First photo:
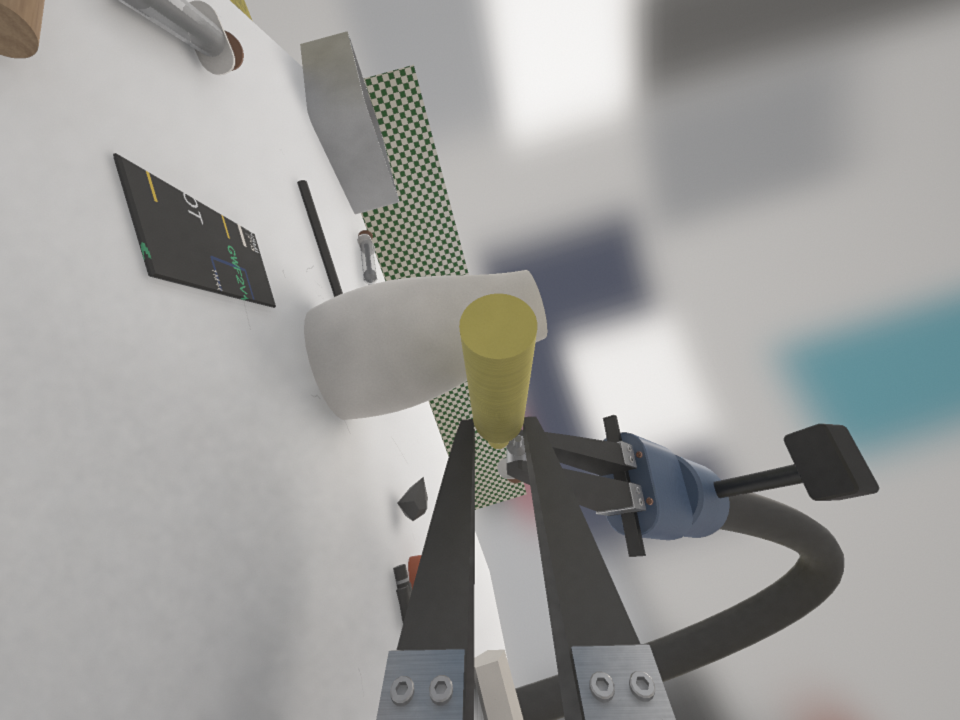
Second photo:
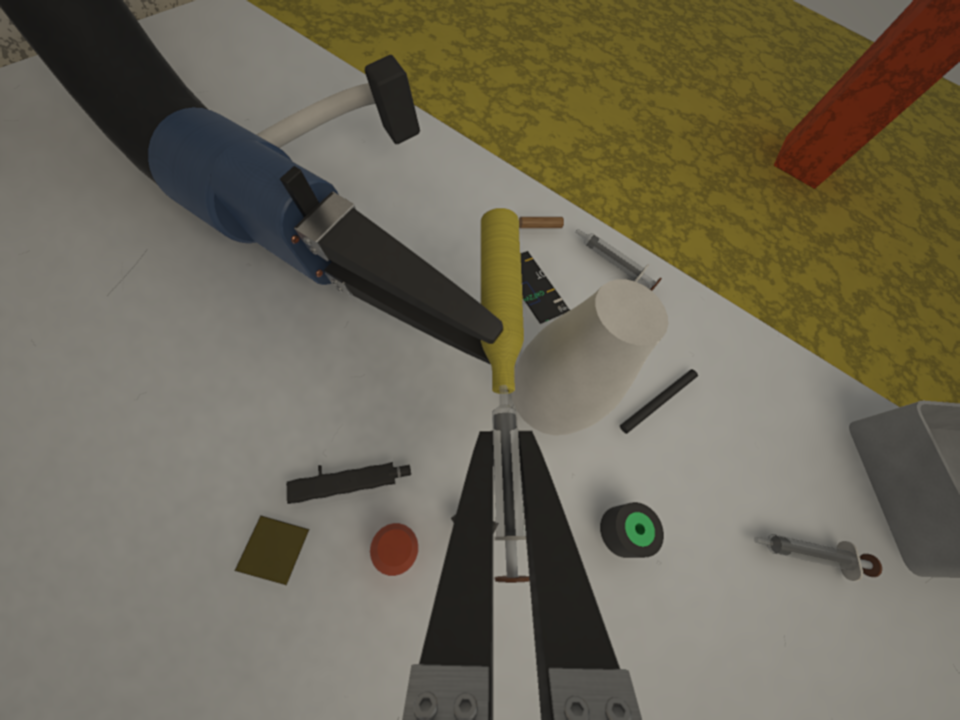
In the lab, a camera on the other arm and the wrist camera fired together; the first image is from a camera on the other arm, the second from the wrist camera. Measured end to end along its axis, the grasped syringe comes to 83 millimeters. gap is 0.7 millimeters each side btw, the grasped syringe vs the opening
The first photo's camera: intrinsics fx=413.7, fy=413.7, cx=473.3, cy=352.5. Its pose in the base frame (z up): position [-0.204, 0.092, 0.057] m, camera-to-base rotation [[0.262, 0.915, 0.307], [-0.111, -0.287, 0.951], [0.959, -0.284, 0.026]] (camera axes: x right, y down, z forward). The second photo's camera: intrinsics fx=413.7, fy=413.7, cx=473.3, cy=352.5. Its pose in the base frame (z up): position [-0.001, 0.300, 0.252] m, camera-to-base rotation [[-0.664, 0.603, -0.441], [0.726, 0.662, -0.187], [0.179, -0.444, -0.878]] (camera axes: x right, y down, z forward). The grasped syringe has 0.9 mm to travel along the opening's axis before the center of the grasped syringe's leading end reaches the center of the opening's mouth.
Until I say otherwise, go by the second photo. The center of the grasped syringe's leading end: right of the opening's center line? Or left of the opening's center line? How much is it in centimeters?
left, 0.01 cm
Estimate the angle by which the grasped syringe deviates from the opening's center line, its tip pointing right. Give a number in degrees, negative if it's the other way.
-1
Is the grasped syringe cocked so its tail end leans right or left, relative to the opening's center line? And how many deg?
right, 1 degree
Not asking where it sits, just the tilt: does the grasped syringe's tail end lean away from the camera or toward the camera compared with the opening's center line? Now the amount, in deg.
toward, 1 degree
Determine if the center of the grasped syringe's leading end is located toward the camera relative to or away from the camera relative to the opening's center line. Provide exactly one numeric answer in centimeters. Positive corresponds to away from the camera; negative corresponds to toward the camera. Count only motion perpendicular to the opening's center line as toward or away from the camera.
-1.02
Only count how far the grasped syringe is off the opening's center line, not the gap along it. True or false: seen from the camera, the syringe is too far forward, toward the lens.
True
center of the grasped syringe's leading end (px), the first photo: (517, 438)
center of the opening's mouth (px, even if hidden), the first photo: (498, 438)
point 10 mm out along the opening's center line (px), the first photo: (498, 444)
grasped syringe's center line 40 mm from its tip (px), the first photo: (516, 457)
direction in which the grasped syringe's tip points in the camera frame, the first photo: [-0.07, -0.47, -0.88]
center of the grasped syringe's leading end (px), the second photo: (503, 386)
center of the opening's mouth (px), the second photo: (503, 390)
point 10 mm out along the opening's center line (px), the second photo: (503, 410)
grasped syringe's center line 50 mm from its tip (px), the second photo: (508, 494)
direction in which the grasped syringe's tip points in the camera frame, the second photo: [-0.02, -0.91, 0.41]
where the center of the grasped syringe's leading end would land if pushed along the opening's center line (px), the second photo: (503, 384)
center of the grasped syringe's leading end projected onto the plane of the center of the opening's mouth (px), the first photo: (517, 438)
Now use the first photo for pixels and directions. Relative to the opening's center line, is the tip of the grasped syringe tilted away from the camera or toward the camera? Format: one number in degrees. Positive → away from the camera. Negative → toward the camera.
-1
